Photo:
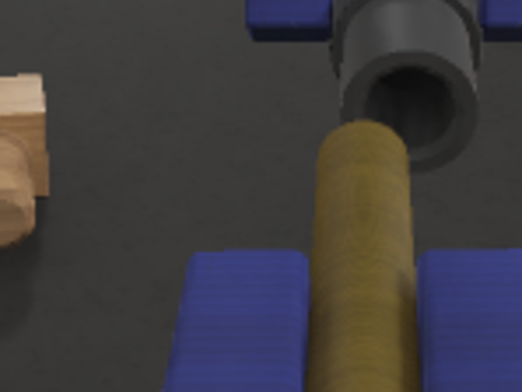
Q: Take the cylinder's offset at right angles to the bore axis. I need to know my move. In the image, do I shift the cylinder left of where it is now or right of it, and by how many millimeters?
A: Right of it, 4.8 mm
